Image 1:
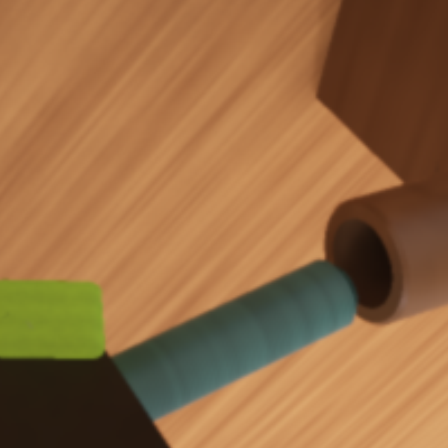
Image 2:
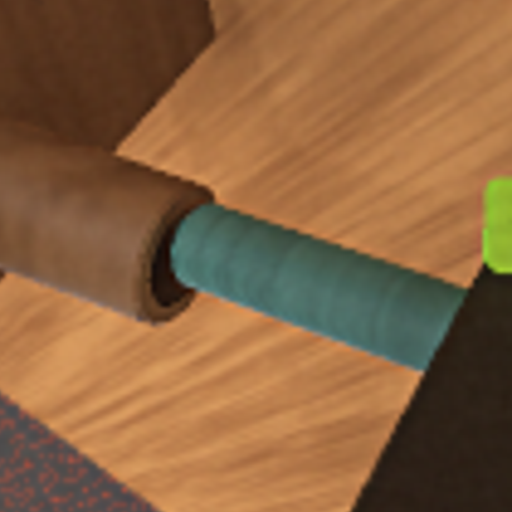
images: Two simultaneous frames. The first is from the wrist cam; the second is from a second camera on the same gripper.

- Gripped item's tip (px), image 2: (192, 241)

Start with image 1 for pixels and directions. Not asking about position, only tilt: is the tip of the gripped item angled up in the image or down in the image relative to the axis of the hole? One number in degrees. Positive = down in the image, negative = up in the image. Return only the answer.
-8
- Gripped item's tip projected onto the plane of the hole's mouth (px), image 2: (175, 235)
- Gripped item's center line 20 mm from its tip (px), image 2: (398, 314)

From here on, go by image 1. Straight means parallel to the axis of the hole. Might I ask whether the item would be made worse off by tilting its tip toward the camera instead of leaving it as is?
Yes

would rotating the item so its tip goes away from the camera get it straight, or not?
yes
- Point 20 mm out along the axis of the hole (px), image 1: (176, 320)
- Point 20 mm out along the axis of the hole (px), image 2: (395, 333)
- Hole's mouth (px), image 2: (182, 256)

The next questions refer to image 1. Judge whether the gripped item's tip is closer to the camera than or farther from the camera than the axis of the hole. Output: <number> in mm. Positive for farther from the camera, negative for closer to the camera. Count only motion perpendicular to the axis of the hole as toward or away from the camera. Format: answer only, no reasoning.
2.2

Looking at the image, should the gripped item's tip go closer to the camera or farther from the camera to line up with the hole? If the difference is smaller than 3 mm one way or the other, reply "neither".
neither
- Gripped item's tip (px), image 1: (340, 288)
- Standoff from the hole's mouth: 1.6 mm
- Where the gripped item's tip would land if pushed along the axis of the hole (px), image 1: (354, 284)
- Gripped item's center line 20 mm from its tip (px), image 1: (164, 373)
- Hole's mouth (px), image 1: (361, 263)

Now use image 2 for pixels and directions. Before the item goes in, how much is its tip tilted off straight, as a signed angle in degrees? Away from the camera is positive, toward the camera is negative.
+8°

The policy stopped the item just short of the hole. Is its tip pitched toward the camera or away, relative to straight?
Its tip is pitched away from the camera.

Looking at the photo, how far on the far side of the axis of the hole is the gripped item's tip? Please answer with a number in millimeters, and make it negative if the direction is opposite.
-2.4

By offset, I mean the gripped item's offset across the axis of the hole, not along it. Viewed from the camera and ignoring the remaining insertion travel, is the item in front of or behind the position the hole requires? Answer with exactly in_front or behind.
in_front
